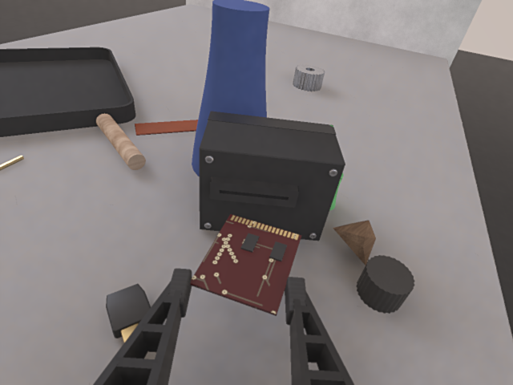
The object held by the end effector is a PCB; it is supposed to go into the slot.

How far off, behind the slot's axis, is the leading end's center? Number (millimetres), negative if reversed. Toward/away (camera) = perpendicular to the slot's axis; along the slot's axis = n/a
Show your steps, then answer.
Leading end at (265, 225), slot at (253, 195)
Gap along the axis ≈ 20.9 mm
Pushed straight in, it lands at (265, 199)
Its miss has a component of 3.5 px away from the viewer
Scale that way ≈ 1.37 px/mm
Offset = 3.5 / 1.37 = 2.6 mm
Final answer: +2.6
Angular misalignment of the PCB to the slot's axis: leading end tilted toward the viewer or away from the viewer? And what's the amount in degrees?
Away, 1 deg
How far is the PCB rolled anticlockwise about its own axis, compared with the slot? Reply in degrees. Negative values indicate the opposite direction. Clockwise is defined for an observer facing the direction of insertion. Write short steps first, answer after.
Across its leading end, its midline runs from (230, 215) to (301, 236)
Matched to the slot, that would run from (230, 214) to (301, 236)
So it's rolled about 1° anticlockwise
Final answer: +1
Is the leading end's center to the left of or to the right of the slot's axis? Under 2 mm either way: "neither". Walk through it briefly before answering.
Leading end at (265, 225), slot at (253, 195)
Gap along the axis ≈ 20.9 mm
Pushed straight in, it lands at (265, 199)
Its miss has a component of 11.7 px to the right
Scale that way ≈ 1.79 px/mm
Offset = 11.7 / 1.79 = 6.5 mm
Final answer: Right
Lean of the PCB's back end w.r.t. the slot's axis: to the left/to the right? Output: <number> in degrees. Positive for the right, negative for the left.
-17
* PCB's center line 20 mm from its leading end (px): (252, 253)
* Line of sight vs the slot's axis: 40 deg
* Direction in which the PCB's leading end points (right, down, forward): [0.32, -0.58, 0.75]
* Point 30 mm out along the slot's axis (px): (251, 234)
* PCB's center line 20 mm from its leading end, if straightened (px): (264, 256)
